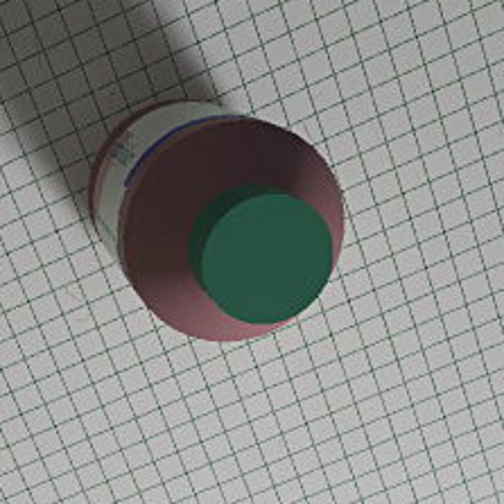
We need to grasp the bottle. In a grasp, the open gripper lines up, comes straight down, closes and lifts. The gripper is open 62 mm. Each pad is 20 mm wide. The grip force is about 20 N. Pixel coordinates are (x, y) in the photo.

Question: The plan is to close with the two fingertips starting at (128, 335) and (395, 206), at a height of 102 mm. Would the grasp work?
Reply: Yes.
